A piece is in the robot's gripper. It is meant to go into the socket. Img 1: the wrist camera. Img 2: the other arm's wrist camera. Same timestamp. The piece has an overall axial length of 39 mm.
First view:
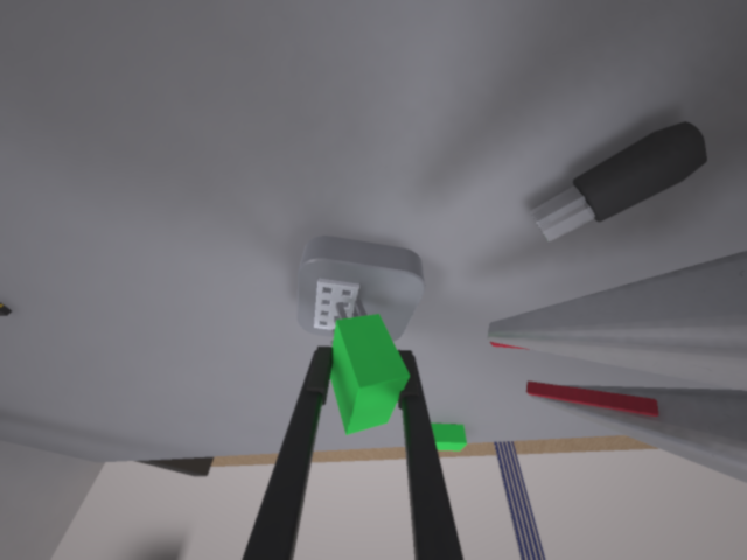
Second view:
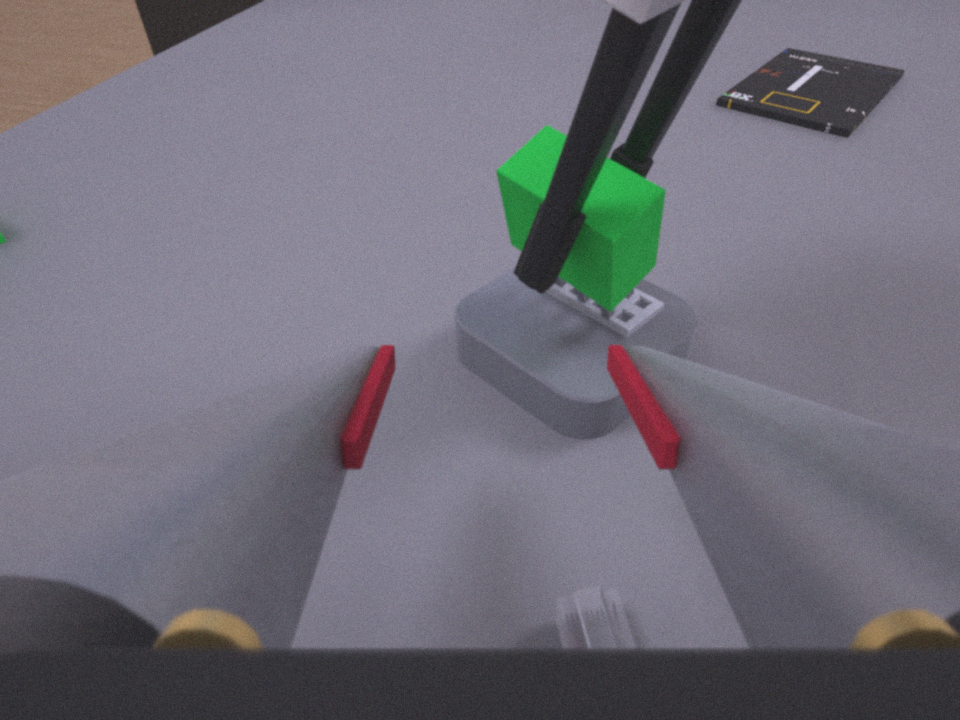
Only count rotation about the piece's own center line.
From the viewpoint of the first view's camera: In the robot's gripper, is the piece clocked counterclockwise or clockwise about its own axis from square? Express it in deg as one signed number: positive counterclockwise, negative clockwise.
-8
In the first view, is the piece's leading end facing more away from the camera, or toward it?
away
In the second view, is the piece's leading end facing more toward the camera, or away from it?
away
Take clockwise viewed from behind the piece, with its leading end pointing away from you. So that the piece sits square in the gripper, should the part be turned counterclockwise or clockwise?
counterclockwise
